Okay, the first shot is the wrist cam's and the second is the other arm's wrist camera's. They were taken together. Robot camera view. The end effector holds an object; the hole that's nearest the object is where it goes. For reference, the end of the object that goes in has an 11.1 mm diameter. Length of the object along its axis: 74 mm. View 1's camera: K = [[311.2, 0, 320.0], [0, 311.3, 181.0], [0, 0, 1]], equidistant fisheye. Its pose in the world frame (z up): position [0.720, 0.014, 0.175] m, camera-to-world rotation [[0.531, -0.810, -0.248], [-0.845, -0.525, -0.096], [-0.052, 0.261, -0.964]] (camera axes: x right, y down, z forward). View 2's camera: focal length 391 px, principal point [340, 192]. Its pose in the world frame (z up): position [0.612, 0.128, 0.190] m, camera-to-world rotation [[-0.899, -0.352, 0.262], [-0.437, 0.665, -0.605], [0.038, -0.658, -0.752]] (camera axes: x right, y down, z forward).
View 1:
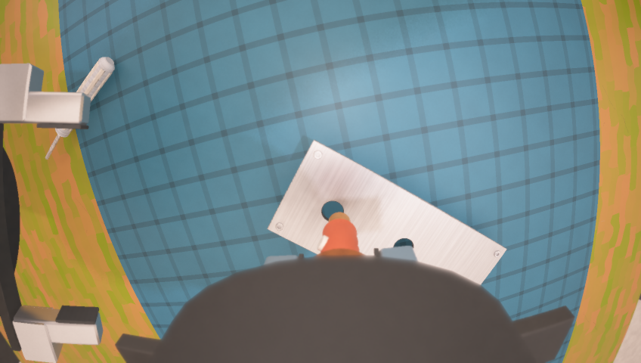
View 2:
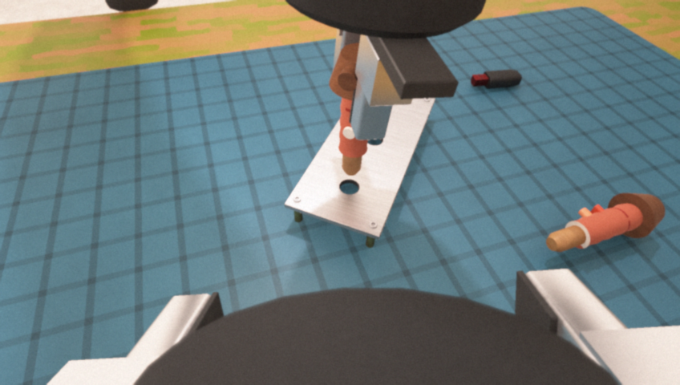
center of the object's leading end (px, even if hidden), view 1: [339, 219]
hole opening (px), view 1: [332, 211]
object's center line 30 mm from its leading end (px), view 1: [339, 246]
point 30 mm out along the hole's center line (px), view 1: [331, 235]
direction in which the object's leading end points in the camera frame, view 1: [0.05, -0.26, 0.96]
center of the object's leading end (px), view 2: [351, 171]
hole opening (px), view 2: [349, 186]
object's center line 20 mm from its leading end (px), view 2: [353, 145]
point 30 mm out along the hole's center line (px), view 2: [352, 149]
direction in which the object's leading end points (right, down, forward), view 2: [-0.04, 0.66, 0.75]
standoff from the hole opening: 9.5 mm
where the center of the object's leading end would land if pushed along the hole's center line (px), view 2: [350, 182]
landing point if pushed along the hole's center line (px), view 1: [339, 213]

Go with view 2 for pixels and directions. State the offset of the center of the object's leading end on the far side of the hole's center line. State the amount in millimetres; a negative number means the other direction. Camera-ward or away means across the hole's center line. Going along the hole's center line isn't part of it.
3.7

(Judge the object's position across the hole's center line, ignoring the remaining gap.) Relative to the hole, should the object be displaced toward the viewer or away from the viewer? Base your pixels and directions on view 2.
Toward the viewer

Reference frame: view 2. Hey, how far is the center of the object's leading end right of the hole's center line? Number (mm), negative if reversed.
0.2
